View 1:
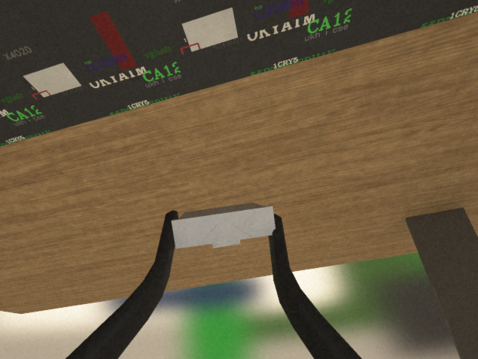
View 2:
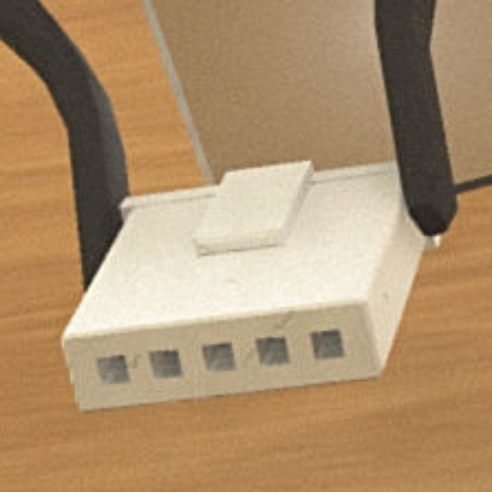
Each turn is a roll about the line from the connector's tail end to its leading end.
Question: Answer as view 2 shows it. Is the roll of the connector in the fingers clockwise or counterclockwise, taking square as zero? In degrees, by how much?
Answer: clockwise, 10 deg
